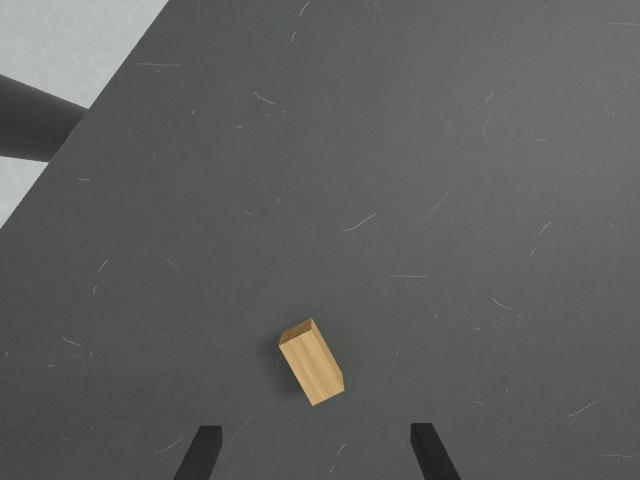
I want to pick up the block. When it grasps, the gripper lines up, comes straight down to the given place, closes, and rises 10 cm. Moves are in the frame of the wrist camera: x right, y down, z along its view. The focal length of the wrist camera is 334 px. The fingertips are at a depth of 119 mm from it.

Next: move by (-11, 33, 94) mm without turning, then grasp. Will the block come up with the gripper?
No.
